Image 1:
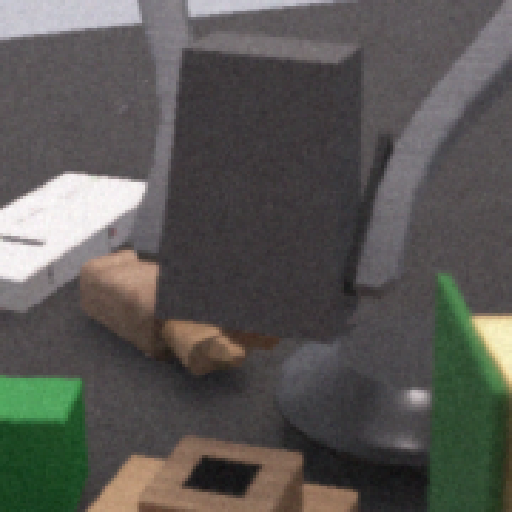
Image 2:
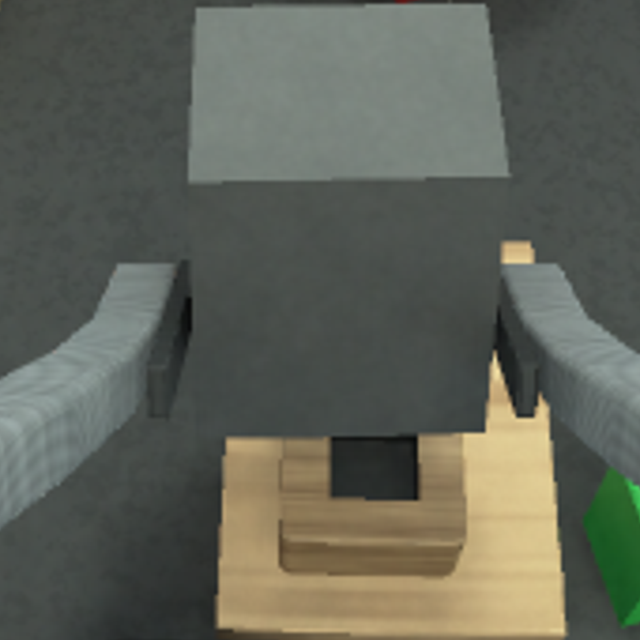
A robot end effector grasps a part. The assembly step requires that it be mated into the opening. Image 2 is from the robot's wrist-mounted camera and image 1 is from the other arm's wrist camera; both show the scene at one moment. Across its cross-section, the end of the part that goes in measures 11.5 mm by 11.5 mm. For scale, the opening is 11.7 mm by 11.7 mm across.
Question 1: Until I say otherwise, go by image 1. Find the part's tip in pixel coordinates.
(257, 340)
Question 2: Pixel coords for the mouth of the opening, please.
(222, 476)
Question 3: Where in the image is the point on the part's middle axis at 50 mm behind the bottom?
(273, 51)
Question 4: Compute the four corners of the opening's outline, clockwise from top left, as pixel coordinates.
(202, 454), (263, 464), (242, 498), (179, 487)
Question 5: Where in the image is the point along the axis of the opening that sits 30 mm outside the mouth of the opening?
(218, 322)
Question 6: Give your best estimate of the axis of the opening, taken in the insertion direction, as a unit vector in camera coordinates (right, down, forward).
[0.02, 0.94, 0.34]
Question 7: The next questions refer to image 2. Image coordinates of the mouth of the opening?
(374, 459)
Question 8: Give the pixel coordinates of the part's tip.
(337, 368)
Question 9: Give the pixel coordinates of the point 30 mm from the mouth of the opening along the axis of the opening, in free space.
(396, 339)
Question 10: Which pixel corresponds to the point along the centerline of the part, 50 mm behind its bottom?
(345, 93)
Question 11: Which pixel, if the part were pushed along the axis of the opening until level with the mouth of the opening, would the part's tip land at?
(324, 472)
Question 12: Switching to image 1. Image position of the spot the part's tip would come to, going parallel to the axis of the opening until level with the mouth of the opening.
(260, 476)
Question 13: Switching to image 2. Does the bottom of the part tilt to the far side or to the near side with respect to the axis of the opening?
Far side
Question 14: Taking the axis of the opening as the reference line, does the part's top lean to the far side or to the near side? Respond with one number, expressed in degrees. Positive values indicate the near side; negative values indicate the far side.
4
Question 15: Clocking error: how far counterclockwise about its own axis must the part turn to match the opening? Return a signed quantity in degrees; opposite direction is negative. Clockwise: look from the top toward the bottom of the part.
-2
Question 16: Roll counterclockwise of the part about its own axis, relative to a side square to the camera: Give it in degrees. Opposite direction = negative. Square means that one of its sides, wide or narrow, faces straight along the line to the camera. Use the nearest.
3
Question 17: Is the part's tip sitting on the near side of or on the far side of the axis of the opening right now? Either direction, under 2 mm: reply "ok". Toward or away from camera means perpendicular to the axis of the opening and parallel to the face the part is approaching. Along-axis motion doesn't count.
Near side
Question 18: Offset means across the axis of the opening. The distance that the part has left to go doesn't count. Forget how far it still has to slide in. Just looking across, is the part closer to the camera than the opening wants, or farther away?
closer
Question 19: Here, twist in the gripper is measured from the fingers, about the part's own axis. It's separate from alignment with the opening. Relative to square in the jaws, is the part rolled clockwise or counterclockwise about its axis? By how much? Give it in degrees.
Counterclockwise, 1°
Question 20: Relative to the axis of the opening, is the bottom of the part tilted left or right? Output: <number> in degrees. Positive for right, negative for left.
2
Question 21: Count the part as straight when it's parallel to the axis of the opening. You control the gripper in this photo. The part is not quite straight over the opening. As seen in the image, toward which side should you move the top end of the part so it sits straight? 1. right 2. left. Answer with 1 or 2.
1
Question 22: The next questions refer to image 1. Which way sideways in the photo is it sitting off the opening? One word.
right
